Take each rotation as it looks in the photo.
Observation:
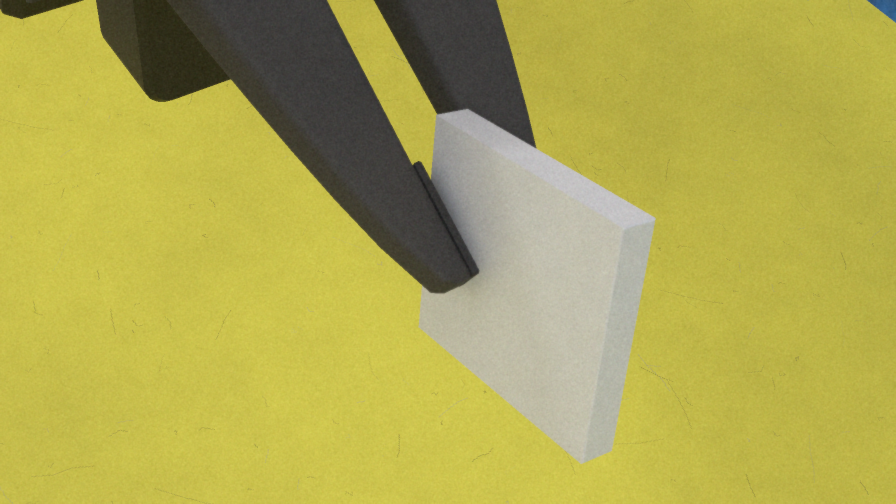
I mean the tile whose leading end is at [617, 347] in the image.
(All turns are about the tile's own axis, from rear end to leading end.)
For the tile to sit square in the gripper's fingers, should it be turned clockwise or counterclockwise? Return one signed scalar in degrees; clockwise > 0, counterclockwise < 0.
-11
